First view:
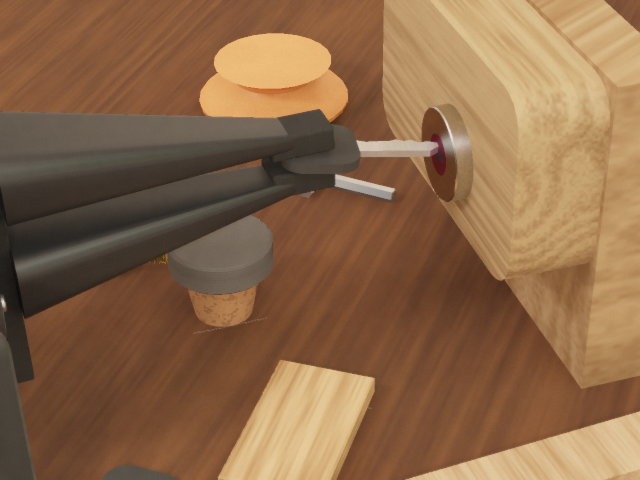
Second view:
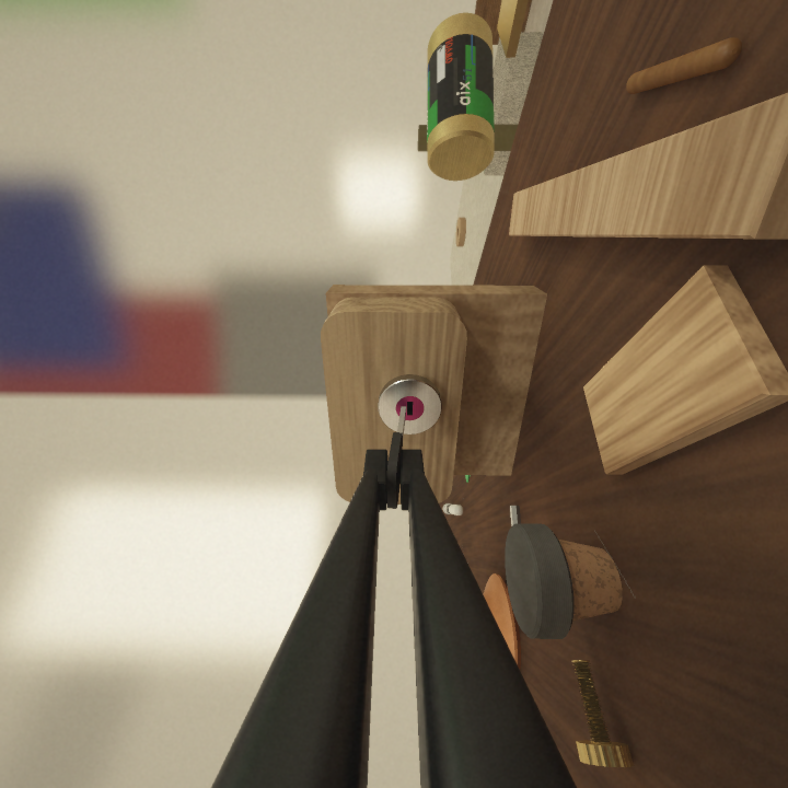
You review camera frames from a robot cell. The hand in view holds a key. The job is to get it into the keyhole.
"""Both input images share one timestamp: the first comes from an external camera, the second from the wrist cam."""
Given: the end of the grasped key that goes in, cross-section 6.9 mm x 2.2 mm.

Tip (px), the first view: (437, 147)
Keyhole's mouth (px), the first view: (438, 154)
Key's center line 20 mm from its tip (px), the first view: (371, 148)
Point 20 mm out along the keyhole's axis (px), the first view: (375, 165)
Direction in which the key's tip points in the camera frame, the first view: [0.98, -0.02, 0.17]
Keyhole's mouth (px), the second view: (409, 408)
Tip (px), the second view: (404, 408)
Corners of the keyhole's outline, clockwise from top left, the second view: (407, 401), (412, 401), (412, 415), (407, 415)
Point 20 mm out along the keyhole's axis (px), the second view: (410, 433)
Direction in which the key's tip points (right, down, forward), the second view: [0.11, -0.60, 0.80]
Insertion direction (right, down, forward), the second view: [0.02, -0.47, 0.88]
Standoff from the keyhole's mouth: 0.4 mm
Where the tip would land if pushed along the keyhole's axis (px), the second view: (404, 408)
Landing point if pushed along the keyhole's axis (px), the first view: (438, 147)
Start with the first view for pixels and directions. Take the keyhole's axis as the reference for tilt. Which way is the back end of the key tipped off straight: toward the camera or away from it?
The back end is tipped away from the camera.
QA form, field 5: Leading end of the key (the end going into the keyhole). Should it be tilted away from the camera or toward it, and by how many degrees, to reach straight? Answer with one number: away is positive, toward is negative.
4.2°
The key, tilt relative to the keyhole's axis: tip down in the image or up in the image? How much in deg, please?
9.3° down
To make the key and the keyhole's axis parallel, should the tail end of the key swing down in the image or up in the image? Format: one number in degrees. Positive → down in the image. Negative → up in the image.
9.3
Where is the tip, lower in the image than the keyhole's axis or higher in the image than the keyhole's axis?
Higher
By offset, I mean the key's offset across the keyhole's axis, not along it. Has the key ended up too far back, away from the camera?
No
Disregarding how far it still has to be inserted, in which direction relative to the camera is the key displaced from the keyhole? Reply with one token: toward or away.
toward
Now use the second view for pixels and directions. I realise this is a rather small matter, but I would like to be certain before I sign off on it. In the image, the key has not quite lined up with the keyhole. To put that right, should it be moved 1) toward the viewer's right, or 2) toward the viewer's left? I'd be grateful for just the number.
1
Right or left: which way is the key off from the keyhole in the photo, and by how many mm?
Left, 2.6 mm
